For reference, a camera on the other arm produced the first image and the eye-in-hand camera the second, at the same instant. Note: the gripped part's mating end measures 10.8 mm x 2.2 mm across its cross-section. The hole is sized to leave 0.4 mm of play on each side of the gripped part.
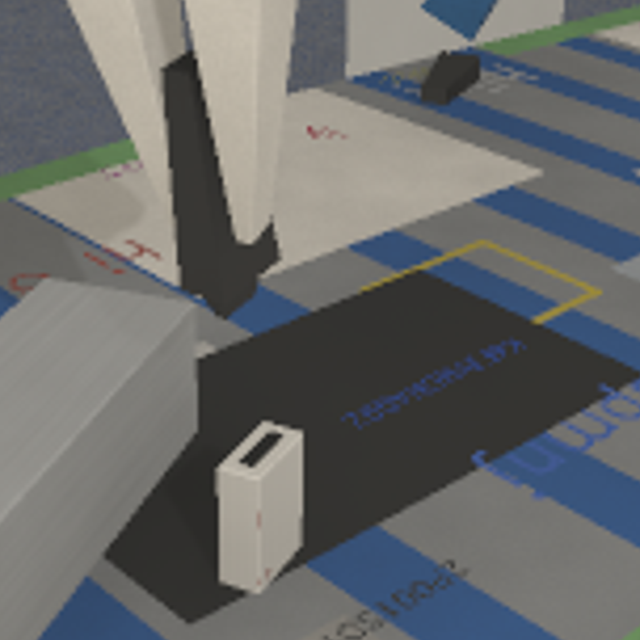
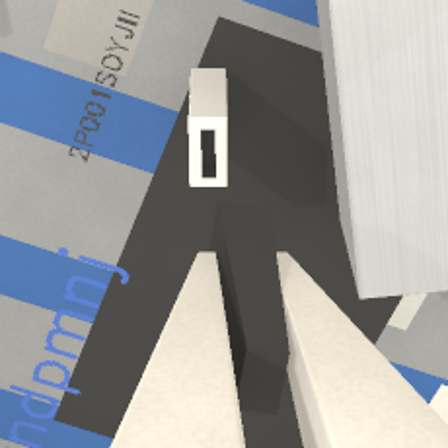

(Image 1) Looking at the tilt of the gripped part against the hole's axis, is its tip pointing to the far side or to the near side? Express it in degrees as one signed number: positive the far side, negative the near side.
7
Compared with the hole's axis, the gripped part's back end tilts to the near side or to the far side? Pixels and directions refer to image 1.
near side
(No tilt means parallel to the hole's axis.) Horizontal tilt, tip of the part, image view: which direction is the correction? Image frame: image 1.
Left
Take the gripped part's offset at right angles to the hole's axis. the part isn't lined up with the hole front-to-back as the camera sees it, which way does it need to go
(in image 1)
forward, toward the camera
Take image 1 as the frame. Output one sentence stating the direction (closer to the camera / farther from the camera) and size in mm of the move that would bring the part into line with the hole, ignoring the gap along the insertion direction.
Move it 2 mm closer to the camera.
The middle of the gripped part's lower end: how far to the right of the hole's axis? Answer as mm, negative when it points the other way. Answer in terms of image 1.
-4
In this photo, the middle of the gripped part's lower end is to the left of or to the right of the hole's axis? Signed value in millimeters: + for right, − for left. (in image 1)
-4
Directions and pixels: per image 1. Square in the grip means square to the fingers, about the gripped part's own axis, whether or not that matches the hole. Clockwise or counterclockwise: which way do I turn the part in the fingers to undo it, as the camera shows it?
counterclockwise
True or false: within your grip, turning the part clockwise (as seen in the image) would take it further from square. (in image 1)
True
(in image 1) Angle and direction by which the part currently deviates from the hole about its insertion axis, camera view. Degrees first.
10° clockwise
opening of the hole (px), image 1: (261, 448)
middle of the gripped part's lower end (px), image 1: (236, 306)
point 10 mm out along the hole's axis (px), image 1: (261, 397)
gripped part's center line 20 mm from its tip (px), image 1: (218, 199)
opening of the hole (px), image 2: (208, 153)
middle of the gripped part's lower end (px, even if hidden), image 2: (233, 228)
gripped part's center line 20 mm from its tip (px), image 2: (244, 285)
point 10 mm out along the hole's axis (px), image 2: (208, 180)
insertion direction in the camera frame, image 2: [0.06, -0.37, 0.93]
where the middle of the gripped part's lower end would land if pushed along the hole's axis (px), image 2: (230, 153)
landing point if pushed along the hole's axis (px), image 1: (237, 441)
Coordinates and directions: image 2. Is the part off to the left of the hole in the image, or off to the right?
It's off to the right.
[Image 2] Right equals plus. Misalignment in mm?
5 mm
